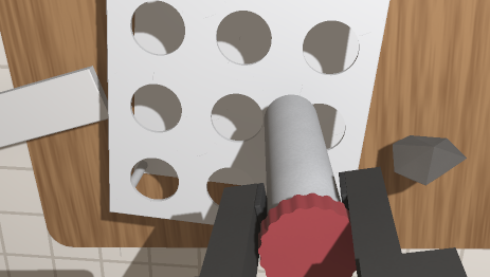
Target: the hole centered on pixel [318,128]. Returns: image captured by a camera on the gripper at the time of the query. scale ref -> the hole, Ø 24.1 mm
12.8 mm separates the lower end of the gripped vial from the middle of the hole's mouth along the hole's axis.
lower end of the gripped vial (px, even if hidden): (290, 118)
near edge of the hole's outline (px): (319, 103)
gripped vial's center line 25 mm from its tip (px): (294, 142)
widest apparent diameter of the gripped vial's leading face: 48 px
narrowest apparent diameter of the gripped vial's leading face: 44 px
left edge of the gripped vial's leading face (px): (266, 119)
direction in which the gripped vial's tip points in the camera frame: [-0.01, -0.39, 0.92]
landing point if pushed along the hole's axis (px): (291, 108)
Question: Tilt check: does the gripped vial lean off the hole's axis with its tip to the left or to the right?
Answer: left
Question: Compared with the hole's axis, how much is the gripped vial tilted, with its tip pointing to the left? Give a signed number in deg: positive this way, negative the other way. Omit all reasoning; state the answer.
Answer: 5
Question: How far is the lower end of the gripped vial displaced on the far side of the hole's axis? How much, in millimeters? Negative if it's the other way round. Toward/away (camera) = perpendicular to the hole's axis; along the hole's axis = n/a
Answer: -9.6
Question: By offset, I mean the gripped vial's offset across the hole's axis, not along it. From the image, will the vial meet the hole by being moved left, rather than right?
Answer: No
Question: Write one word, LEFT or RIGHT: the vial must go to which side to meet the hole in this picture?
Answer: RIGHT
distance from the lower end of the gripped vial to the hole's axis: 15.7 mm
